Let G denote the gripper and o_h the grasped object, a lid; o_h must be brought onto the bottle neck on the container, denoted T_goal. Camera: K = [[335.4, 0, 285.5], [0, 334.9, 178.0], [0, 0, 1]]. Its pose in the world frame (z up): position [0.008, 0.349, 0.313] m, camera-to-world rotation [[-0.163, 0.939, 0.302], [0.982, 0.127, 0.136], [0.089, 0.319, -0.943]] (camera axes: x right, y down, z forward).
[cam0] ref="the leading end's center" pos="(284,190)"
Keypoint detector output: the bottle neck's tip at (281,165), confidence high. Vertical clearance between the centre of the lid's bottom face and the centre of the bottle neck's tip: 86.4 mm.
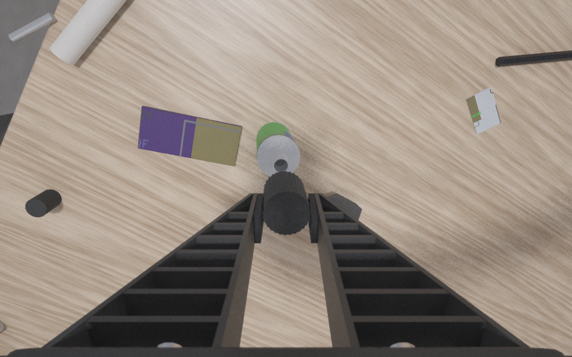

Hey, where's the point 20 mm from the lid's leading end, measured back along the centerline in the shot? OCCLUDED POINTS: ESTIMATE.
(286,208)
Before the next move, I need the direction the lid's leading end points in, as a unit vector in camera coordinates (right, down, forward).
[-0.05, -0.32, 0.95]
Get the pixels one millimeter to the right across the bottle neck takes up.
1.4
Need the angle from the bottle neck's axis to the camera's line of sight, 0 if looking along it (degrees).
17°
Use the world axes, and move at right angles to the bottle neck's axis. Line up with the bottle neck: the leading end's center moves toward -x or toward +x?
+x
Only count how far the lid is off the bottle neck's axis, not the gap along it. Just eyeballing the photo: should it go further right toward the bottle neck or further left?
It should go further right.
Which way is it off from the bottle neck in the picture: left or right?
Left
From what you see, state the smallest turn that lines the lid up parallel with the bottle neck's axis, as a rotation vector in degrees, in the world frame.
[-2, -1, 0]
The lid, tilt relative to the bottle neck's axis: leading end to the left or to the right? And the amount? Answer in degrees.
right, 2°
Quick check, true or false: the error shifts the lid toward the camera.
True
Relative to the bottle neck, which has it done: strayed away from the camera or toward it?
toward
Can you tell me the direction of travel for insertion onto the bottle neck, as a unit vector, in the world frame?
[0.00, 0.00, -1.00]
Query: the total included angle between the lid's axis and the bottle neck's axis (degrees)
2°
